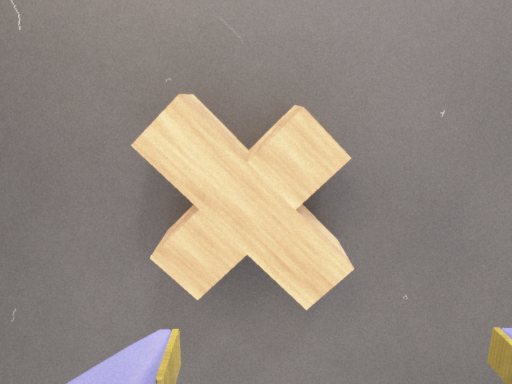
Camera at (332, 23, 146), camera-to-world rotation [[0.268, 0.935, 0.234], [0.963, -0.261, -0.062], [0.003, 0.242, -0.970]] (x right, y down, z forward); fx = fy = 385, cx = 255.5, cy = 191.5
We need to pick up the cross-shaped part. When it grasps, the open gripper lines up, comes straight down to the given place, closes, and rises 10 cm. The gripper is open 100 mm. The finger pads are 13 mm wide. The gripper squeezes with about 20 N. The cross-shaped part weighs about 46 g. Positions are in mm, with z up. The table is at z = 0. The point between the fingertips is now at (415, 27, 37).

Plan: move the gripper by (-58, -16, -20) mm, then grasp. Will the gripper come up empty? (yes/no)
no

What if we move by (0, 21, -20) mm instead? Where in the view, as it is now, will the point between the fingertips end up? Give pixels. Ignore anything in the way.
(378, 298)

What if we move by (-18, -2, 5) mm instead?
(318, 308)

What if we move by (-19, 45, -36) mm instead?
(417, 219)

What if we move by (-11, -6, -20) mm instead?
(300, 288)

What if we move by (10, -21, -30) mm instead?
(276, 332)
